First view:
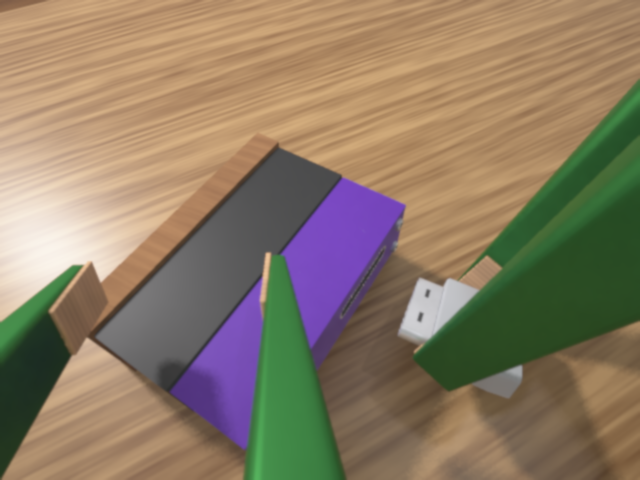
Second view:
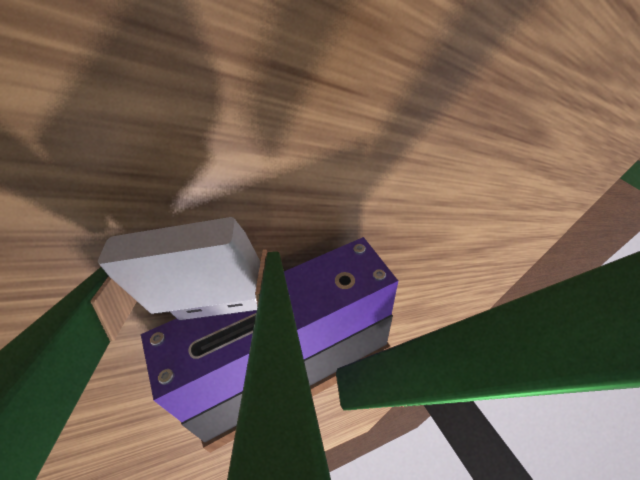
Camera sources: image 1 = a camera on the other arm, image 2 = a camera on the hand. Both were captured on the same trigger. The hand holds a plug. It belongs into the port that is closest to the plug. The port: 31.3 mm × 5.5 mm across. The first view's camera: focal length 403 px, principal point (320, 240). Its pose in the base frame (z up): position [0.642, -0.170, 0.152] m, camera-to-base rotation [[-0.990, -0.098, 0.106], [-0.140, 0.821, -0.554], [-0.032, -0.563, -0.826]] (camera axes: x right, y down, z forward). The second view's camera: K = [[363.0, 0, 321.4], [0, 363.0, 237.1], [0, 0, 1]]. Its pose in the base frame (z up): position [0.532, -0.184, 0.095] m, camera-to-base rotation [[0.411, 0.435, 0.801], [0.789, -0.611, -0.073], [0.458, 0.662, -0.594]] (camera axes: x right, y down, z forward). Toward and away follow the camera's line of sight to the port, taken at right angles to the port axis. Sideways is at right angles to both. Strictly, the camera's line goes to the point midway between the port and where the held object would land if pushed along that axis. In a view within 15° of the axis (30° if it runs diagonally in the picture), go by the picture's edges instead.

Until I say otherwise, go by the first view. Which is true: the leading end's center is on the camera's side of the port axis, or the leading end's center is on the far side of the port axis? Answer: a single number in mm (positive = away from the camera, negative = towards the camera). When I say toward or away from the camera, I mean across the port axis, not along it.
0
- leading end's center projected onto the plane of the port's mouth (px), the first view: (364, 280)
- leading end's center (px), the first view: (409, 304)
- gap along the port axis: 18 mm
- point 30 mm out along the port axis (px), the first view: (443, 322)
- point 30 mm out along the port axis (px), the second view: (210, 287)
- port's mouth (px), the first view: (364, 280)
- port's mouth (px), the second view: (233, 332)
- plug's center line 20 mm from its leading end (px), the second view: (194, 274)
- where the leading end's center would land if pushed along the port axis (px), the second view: (233, 332)
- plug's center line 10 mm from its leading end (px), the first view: (437, 316)
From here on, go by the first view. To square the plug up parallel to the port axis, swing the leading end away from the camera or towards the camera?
away
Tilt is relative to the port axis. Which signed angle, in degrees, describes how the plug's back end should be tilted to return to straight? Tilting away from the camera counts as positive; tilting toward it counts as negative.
-6°
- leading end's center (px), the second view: (221, 308)
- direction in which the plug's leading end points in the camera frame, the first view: [-0.90, -0.37, 0.22]
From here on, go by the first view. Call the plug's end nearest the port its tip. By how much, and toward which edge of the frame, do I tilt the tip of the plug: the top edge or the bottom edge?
5° toward the top edge
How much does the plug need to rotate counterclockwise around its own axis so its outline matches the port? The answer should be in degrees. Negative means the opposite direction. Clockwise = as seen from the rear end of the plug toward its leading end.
25
